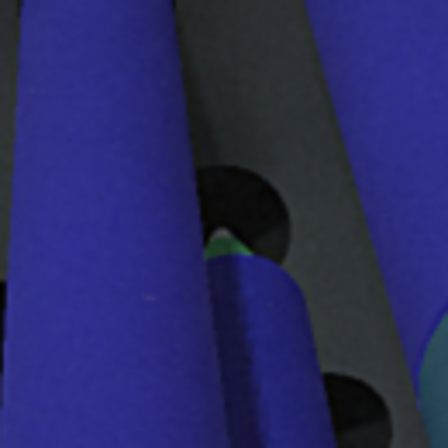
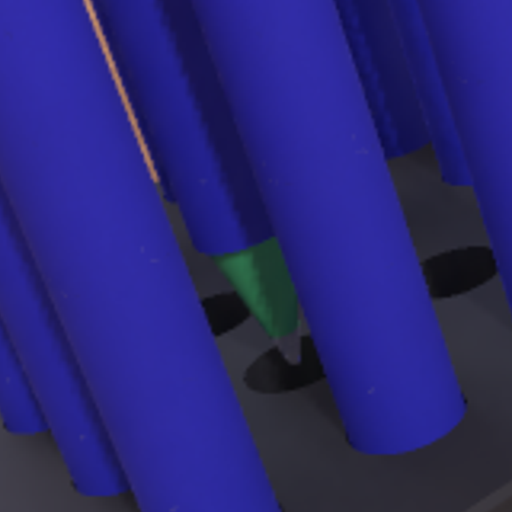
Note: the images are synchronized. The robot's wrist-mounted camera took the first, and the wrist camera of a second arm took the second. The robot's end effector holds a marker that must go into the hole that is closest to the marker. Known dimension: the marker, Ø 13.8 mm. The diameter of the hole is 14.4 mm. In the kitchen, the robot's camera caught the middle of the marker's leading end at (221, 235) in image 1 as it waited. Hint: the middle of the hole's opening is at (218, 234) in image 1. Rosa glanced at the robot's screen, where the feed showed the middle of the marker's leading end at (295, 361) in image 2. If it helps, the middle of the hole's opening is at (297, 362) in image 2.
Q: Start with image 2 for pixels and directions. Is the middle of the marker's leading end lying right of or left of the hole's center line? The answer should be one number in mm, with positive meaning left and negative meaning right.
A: +0.2
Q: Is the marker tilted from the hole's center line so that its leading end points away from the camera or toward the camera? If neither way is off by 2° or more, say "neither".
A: neither
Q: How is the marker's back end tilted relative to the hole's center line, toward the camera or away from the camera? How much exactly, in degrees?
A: 0°
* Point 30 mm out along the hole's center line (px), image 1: (239, 377)
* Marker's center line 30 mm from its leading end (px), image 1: (240, 378)
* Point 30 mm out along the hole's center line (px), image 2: (219, 151)
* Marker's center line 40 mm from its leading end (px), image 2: (191, 75)
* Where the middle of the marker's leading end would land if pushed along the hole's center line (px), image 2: (295, 363)
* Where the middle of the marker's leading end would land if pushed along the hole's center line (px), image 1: (221, 234)
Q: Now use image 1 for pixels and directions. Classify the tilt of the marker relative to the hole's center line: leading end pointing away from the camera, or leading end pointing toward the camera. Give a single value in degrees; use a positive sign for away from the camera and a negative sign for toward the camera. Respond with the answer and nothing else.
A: 0
